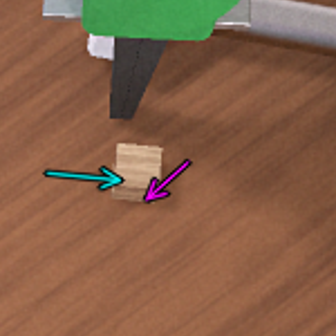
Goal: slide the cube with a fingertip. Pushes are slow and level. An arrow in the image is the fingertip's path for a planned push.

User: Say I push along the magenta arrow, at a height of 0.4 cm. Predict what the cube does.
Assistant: It slides, and turns clockwise by about 20° (seen from above).
